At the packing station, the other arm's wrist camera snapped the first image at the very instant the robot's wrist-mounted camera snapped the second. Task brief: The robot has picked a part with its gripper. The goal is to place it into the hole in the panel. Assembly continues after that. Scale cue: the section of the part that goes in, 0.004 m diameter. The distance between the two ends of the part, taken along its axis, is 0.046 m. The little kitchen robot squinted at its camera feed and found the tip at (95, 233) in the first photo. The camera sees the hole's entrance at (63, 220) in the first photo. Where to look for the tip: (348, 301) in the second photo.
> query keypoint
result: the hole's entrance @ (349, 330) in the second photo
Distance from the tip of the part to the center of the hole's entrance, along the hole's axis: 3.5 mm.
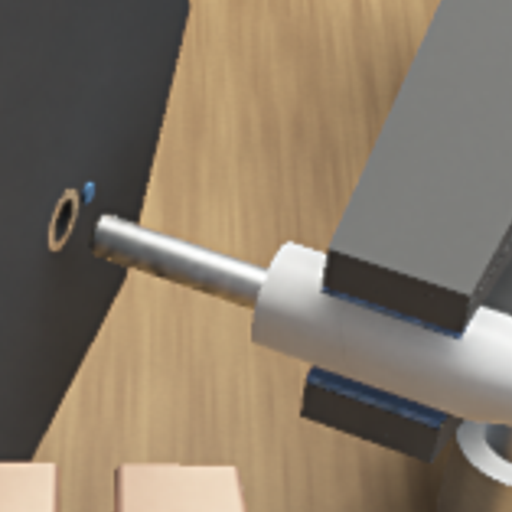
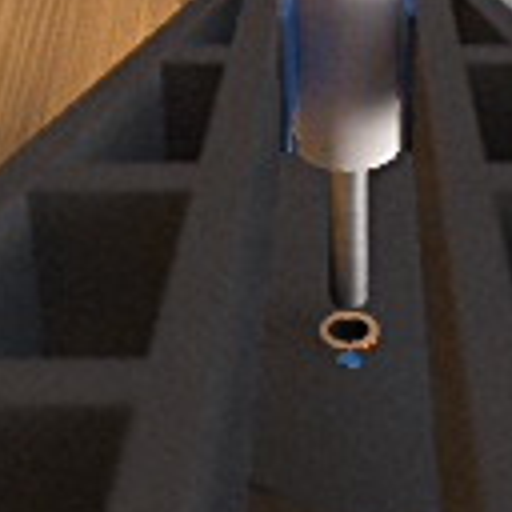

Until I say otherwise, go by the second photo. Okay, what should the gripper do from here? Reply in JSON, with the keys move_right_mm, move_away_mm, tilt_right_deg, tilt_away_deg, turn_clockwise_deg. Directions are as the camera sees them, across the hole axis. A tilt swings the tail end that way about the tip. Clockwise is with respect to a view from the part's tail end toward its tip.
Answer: {"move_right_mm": 0.1, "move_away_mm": -0.1, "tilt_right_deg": 0, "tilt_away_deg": 0, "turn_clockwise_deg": 0}
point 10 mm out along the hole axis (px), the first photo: (158, 253)
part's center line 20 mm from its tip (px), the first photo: (292, 300)
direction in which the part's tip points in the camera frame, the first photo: [-0.89, -0.34, 0.29]
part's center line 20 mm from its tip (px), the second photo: (347, 127)
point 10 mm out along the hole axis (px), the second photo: (348, 247)
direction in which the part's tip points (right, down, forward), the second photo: [0.00, 0.93, 0.36]
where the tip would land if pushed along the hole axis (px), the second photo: (348, 329)
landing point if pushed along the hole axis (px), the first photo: (62, 221)
